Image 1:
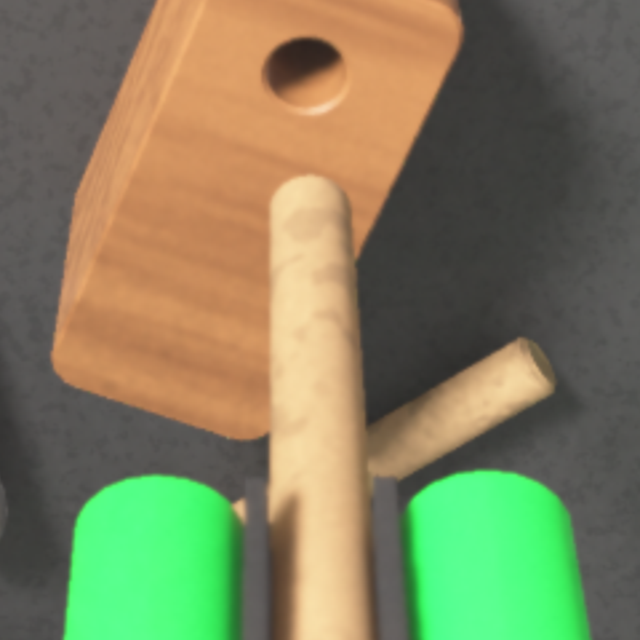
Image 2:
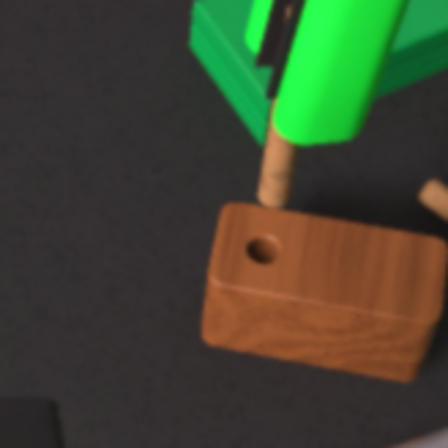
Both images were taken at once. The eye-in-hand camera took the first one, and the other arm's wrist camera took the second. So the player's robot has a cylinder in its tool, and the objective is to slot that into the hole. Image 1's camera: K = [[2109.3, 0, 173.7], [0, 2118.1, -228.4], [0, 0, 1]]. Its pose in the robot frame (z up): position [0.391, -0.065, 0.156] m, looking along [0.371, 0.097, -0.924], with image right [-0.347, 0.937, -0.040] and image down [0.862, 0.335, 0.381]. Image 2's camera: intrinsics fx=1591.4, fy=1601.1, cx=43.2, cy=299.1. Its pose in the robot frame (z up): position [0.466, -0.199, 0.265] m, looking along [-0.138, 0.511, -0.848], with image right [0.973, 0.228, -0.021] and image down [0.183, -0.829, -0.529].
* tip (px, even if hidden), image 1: [310, 205]
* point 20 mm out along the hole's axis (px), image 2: [274, 184]
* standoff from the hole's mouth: 16 mm
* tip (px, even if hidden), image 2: [273, 197]
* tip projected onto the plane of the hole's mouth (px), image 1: [306, 78]
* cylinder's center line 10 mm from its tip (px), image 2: [279, 162]

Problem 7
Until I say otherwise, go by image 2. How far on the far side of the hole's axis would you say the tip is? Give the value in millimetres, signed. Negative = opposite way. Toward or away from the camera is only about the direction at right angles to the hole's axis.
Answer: 0
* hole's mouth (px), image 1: [306, 75]
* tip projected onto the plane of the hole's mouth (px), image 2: [264, 249]
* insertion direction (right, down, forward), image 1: [0.04, -0.38, 0.92]
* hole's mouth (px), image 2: [263, 249]
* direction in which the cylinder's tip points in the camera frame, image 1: [0.04, -0.38, 0.92]
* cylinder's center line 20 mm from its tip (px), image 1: [317, 405]
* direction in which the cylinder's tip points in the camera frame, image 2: [0.02, 0.53, 0.85]

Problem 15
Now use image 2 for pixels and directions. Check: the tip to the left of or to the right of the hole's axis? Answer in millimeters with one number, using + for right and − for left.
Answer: 0
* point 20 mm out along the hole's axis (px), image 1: [312, 235]
